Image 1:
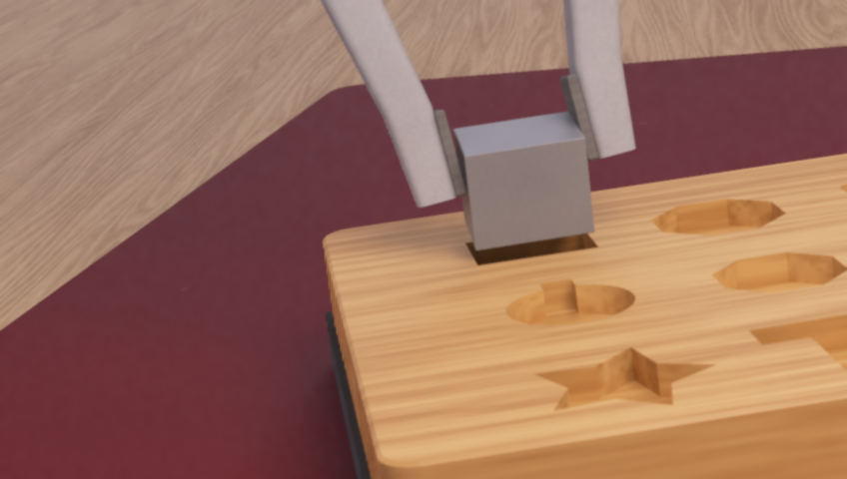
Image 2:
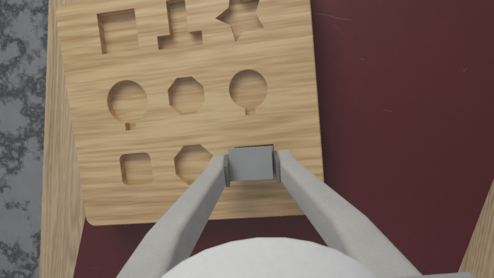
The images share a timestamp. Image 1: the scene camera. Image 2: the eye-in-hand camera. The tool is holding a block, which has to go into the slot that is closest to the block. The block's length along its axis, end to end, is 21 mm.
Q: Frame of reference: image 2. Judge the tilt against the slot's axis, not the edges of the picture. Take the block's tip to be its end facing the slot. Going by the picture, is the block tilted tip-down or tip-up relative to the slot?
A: tip-down

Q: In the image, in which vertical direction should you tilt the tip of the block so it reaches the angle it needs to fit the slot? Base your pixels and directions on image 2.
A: Up

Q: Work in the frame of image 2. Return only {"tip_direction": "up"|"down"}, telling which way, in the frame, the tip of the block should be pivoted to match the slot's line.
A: {"tip_direction": "up"}
